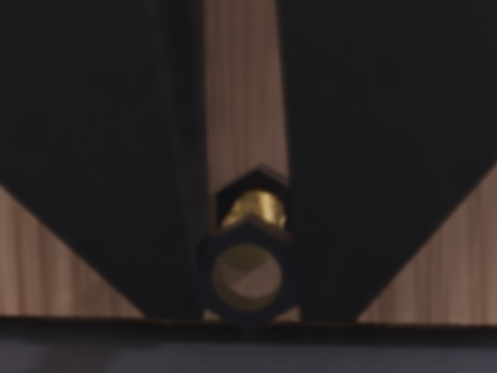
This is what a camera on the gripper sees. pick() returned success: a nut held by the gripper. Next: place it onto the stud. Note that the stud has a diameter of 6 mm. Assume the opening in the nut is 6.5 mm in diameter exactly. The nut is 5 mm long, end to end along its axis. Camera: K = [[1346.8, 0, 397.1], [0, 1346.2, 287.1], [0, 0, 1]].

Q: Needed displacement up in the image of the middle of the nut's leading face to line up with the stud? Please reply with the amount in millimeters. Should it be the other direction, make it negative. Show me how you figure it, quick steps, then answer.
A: Leading end at [252, 265], stud at [243, 244]
Gap along the axis ≈ 8.4 mm
Pushed straight on, it lands at [261, 246]
Its miss has a component of 2.4 px down in the image
Scale that way ≈ 9.31 px/mm
Offset = 2.4 / 9.31 = 0.3 mm
Answer: 0.3

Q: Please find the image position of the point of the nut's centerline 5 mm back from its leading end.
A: [247, 277]

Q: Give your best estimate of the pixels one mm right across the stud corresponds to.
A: 9.5

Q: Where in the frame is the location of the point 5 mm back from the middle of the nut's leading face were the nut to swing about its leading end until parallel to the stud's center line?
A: [247, 277]

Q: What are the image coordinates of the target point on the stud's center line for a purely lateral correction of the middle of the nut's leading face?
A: [233, 262]
